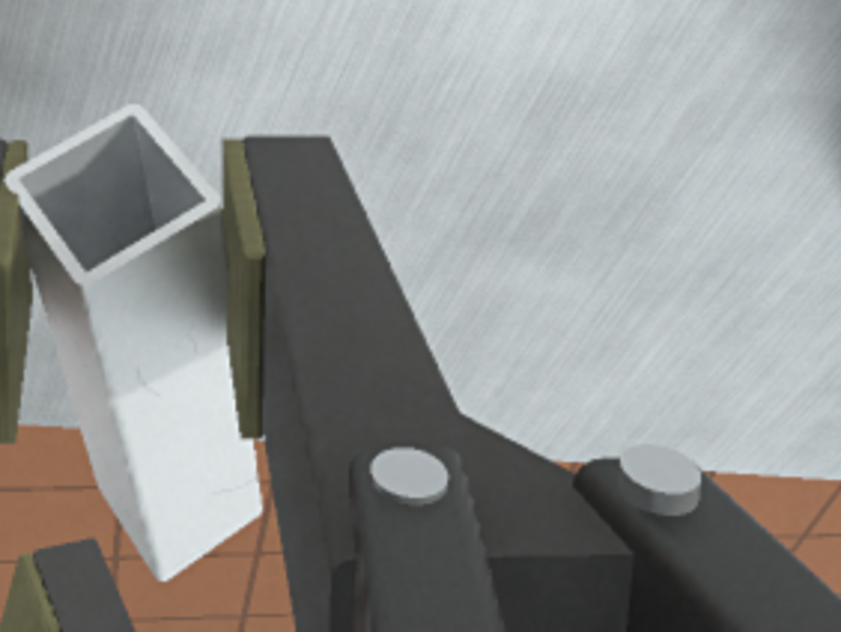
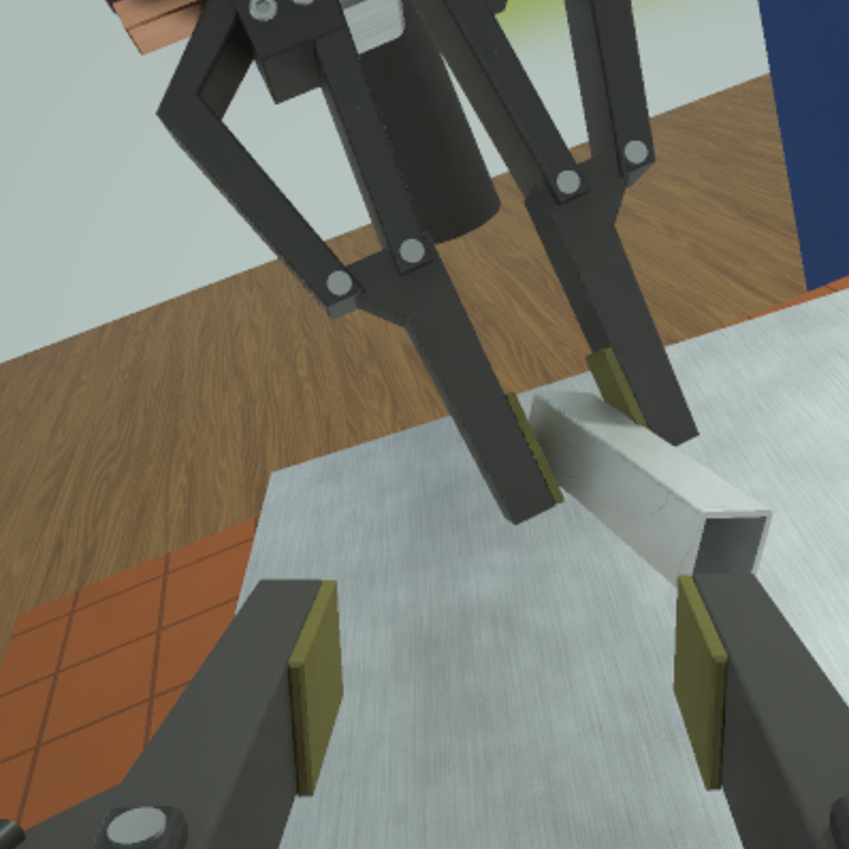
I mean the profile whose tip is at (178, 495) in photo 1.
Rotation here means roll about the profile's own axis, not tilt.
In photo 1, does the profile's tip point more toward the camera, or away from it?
away
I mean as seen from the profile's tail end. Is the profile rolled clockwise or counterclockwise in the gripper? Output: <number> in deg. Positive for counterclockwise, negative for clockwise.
31
